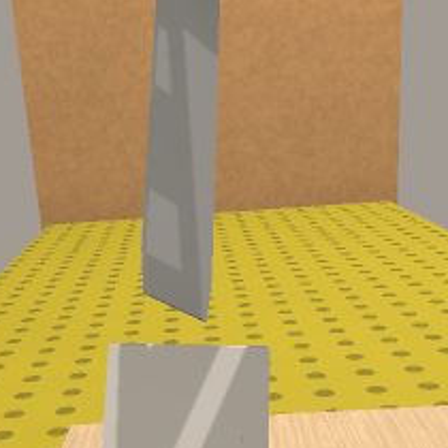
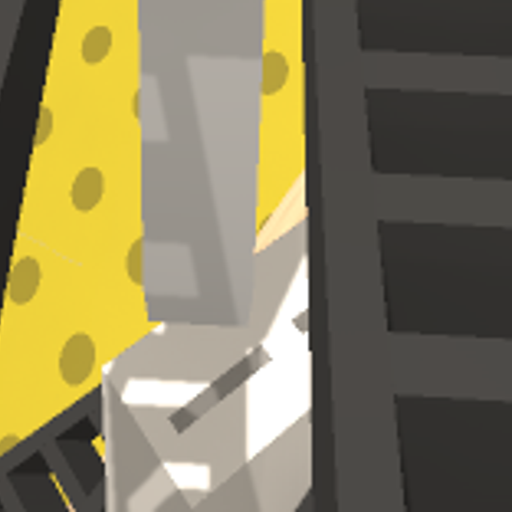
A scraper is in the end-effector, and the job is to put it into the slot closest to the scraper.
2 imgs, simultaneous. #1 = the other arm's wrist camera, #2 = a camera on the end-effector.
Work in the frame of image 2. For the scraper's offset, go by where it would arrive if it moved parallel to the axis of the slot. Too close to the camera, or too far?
Too far.
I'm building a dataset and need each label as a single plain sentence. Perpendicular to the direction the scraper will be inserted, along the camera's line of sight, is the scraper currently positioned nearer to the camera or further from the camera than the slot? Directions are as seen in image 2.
It is positioned further from the camera.
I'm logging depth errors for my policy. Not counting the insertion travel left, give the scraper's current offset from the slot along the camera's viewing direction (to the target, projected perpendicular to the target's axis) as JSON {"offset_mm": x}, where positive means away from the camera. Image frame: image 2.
{"offset_mm": 2.9}
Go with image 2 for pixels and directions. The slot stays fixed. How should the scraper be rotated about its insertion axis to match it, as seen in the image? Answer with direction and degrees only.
counterclockwise 40 degrees
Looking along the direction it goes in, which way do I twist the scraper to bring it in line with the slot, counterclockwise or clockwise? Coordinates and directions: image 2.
Twist it 40° counterclockwise.
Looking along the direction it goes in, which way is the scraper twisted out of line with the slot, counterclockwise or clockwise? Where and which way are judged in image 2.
It's twisted 40° clockwise out of line.
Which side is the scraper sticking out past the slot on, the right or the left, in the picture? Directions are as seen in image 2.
left
